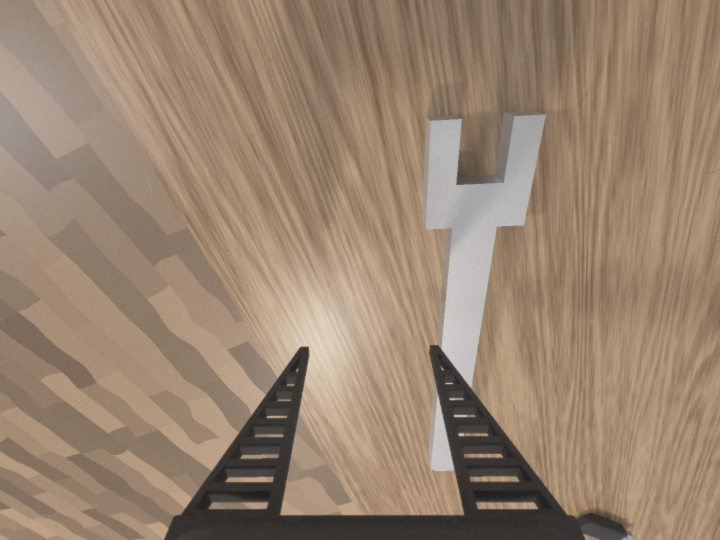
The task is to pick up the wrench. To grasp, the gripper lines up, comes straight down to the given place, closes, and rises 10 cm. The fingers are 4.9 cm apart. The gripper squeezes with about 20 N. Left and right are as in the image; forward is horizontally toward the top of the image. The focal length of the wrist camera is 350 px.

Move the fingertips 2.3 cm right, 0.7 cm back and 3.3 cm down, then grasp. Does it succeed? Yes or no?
No

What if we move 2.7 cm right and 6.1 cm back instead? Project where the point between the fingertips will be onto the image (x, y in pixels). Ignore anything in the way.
(422, 441)

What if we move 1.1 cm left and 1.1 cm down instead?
(344, 332)
